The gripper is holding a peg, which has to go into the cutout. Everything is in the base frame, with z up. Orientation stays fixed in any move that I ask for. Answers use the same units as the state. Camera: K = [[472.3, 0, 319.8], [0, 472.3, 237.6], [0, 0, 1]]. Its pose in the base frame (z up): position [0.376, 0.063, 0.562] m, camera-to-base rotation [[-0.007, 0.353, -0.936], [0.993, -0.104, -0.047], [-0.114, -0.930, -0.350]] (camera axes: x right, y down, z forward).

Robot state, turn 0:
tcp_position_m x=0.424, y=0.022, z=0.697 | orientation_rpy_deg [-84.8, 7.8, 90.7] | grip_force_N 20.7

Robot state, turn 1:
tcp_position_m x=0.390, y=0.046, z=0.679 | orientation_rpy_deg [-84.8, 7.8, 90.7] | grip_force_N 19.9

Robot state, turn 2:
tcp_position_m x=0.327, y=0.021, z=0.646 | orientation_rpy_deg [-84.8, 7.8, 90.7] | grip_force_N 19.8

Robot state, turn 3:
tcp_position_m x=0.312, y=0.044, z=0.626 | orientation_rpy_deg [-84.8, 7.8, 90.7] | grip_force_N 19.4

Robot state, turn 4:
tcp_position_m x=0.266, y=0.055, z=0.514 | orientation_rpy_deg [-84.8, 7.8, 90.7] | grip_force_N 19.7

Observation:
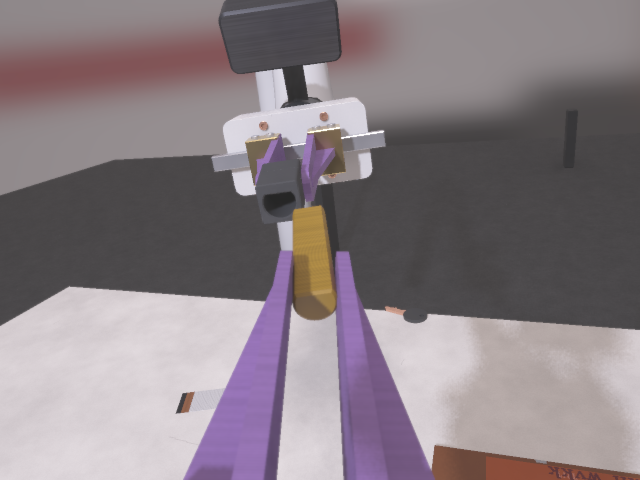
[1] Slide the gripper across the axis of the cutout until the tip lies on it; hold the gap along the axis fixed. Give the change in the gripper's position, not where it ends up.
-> x=0.000, y=-0.010, z=0.000
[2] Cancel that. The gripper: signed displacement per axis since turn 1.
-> x=-0.124, y=0.009, z=-0.165
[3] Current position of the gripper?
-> x=0.266, y=0.055, z=0.514
